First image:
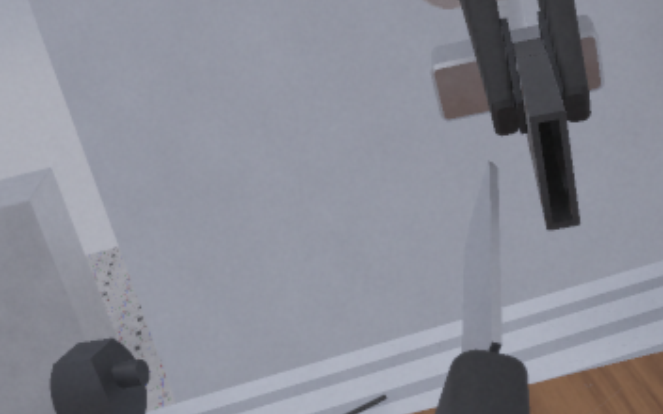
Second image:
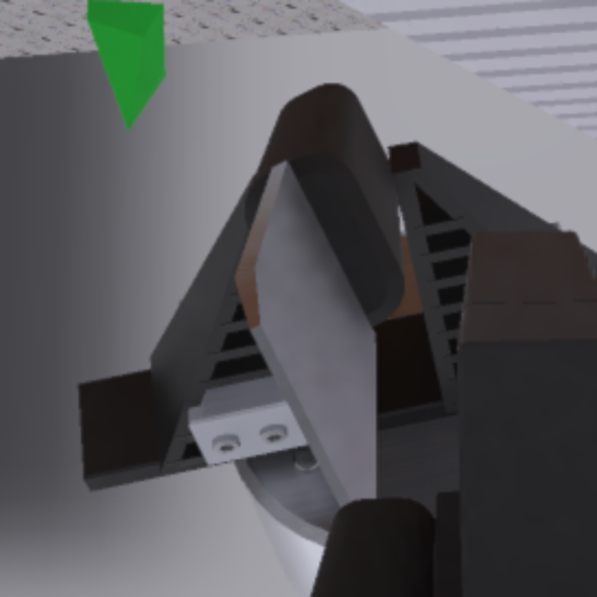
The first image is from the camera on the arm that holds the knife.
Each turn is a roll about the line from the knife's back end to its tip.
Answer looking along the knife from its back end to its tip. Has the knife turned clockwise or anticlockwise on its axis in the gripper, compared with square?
Clockwise

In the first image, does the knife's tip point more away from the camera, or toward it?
Away
